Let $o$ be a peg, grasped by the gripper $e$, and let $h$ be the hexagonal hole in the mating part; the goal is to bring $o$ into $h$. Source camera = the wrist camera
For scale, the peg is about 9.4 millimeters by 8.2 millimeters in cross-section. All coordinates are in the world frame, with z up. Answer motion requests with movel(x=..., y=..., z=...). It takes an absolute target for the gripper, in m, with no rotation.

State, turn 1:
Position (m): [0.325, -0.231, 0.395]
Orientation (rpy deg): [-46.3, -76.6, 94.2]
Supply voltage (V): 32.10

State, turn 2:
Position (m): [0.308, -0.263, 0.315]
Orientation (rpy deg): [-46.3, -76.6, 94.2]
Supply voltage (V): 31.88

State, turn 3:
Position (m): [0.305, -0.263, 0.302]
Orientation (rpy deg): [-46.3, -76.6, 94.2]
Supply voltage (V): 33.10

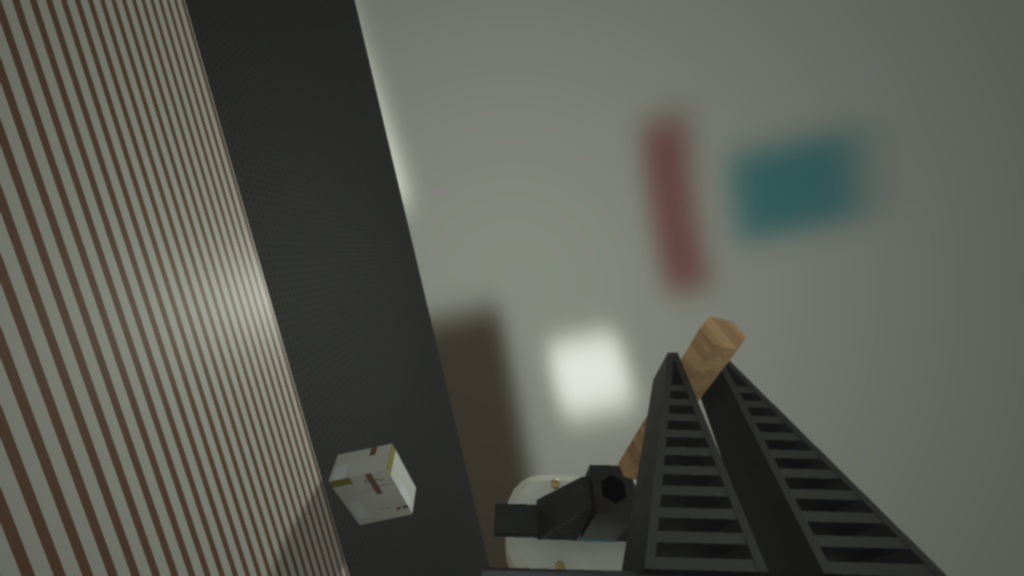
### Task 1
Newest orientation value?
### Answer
[-46.3, -76.6, 94.2]
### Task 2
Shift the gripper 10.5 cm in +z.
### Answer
movel(x=0.305, y=-0.263, z=0.407)
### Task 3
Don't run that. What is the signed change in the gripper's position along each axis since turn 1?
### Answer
[-0.020, -0.032, -0.093]
